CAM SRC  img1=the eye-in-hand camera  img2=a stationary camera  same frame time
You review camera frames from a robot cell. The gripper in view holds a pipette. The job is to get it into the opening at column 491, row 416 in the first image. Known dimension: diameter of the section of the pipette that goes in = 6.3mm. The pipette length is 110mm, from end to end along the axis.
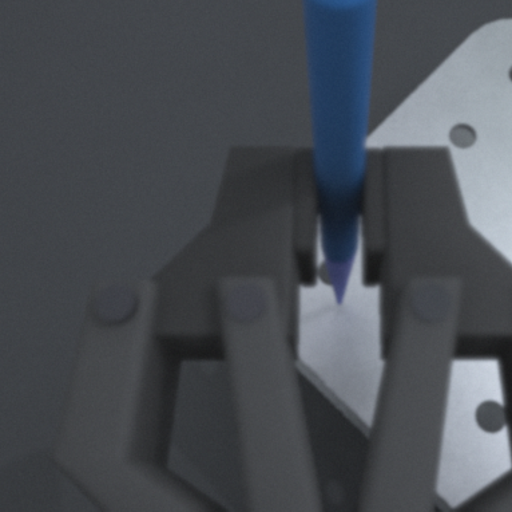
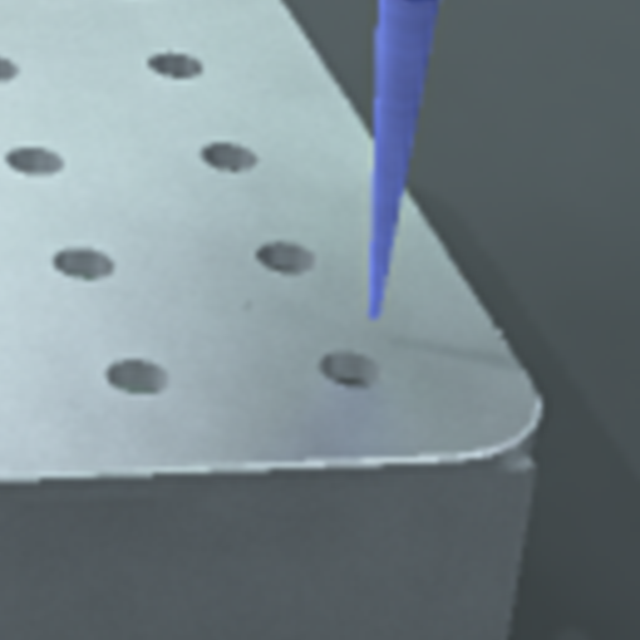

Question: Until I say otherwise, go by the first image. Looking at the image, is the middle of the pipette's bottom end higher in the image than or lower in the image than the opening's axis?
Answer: Higher
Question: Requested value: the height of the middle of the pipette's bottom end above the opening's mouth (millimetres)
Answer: 2.4 mm
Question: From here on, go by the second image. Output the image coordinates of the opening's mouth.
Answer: (228, 157)
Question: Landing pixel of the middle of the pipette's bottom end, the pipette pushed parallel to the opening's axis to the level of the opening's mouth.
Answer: (370, 335)
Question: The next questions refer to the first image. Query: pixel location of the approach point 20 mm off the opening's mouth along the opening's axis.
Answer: (509, 408)
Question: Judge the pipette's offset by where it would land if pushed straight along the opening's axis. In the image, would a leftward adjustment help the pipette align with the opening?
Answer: No
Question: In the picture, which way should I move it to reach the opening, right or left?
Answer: right
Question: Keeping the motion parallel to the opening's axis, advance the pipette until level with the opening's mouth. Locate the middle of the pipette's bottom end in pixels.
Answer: (339, 304)
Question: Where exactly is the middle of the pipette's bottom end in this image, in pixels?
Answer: (339, 301)
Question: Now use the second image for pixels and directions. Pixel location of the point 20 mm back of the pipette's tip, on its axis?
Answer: (392, 147)
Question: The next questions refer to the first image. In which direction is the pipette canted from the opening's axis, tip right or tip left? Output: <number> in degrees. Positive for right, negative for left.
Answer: -1
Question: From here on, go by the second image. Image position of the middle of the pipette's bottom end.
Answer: (373, 315)
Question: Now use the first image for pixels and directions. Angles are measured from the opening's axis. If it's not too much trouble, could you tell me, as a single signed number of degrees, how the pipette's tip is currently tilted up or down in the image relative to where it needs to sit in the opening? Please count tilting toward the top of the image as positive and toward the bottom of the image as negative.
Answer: -2°
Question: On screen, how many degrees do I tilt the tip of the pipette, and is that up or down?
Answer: 2°, up
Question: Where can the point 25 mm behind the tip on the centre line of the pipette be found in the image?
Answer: (339, 268)
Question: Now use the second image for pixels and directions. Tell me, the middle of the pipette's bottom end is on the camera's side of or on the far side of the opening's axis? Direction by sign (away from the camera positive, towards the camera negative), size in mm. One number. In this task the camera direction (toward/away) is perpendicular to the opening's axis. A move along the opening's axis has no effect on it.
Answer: -35.3
